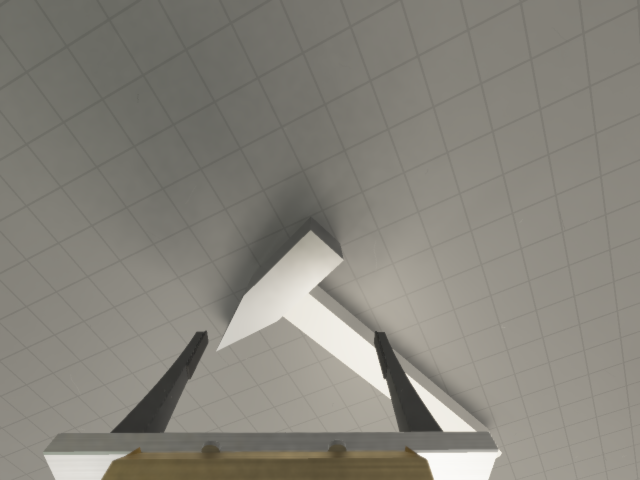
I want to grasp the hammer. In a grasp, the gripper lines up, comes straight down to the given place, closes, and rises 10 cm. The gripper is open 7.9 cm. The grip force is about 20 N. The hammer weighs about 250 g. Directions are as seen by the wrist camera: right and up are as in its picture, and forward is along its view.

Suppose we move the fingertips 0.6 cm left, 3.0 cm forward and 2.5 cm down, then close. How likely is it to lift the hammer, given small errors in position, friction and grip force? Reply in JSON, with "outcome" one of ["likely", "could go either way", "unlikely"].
{"outcome": "unlikely"}
